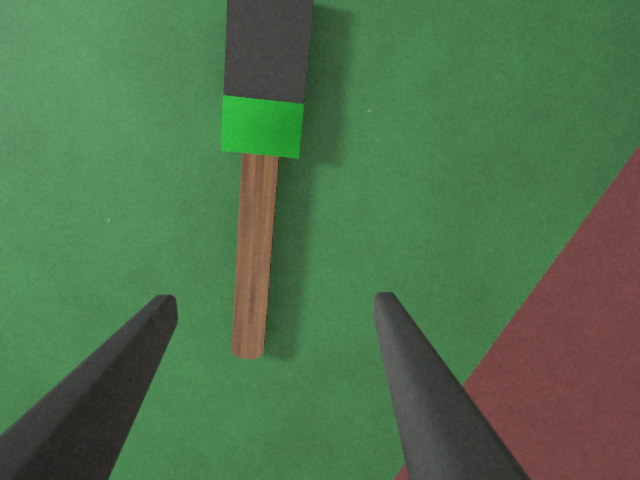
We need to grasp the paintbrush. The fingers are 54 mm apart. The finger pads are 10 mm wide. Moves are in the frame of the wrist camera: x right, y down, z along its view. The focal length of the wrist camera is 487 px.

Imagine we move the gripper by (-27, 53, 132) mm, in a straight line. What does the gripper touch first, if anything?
Nothing

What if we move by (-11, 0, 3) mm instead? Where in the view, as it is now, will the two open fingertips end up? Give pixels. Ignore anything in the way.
(140, 307) and (332, 305)

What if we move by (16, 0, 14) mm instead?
(243, 301) and (420, 299)

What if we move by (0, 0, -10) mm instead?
(165, 314) and (378, 311)

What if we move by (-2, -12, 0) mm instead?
(169, 266) and (366, 263)
